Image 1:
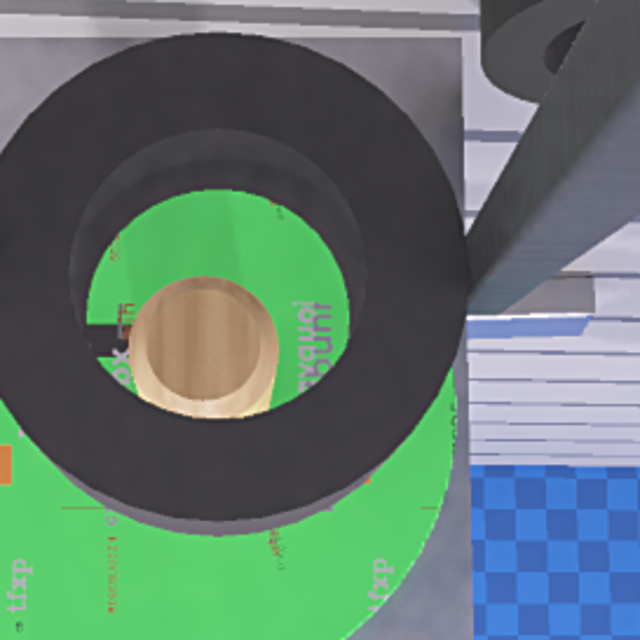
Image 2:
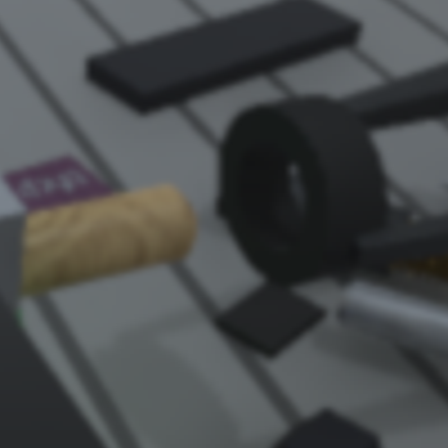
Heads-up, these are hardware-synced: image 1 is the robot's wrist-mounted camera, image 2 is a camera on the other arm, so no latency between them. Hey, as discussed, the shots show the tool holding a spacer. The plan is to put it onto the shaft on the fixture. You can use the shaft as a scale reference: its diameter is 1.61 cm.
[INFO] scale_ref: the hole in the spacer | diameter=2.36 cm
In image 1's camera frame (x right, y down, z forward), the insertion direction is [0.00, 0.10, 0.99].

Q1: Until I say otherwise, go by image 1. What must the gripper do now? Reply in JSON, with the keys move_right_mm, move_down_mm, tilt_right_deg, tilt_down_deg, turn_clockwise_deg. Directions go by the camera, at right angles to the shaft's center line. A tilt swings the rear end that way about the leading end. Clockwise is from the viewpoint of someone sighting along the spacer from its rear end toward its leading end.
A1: {"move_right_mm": -1.6, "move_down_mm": -2.2, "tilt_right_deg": 0, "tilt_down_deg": 0, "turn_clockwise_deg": 0}
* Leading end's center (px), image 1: [218, 316]
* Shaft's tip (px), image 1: [203, 344]
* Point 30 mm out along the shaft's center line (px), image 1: [198, 262]
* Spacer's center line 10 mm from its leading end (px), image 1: [218, 286]
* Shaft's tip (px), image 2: [181, 220]
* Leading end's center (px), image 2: [269, 196]
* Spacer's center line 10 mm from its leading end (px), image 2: [308, 187]
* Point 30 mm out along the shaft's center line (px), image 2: [299, 193]
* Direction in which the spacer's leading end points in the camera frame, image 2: [-0.93, 0.20, -0.32]
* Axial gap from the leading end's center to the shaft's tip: 20.6 mm
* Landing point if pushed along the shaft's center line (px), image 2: [186, 215]
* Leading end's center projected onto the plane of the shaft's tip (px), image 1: [218, 365]
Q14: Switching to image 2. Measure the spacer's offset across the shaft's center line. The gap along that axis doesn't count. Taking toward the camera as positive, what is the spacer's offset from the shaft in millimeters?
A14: 2.7 mm
